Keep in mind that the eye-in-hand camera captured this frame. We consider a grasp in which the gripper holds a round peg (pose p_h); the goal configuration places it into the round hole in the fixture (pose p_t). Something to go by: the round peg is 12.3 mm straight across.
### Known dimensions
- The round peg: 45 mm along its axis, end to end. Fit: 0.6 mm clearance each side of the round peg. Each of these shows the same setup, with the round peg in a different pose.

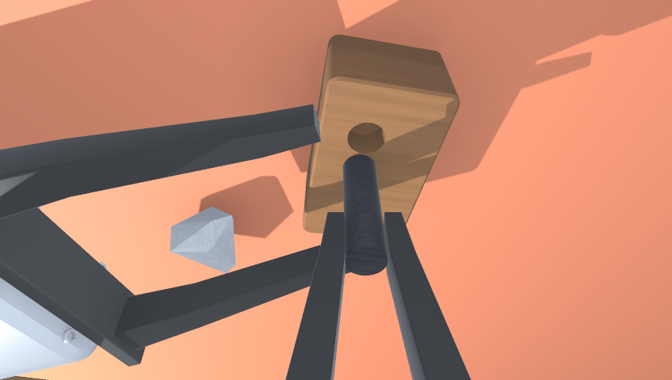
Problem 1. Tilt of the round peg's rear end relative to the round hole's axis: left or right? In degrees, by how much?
Right, 0.5°
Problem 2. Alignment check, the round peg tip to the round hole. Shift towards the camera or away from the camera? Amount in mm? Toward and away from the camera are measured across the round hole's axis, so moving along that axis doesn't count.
Towards, 12.9 mm

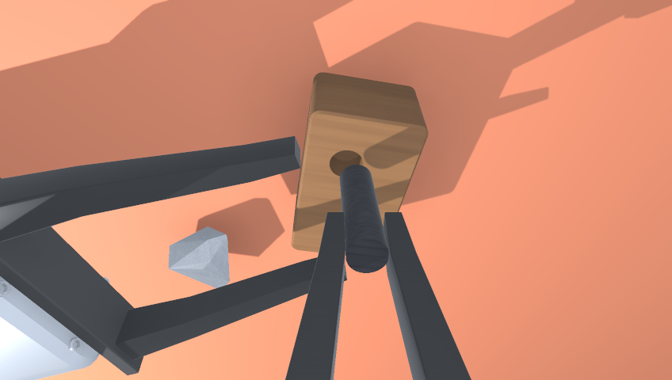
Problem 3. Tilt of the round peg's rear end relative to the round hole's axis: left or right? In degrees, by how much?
Right, 2.4°
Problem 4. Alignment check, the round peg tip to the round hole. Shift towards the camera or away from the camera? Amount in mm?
Towards, 1.5 mm
